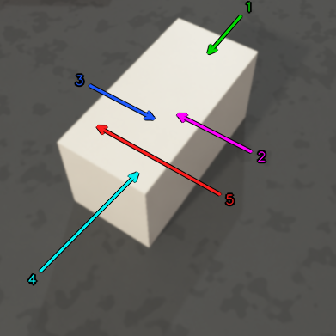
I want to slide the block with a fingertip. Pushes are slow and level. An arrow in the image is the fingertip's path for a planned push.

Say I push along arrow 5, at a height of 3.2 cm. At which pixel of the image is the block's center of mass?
(164, 127)

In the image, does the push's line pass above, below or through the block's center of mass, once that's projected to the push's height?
Below it

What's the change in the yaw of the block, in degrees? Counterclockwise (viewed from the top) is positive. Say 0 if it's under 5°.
-43
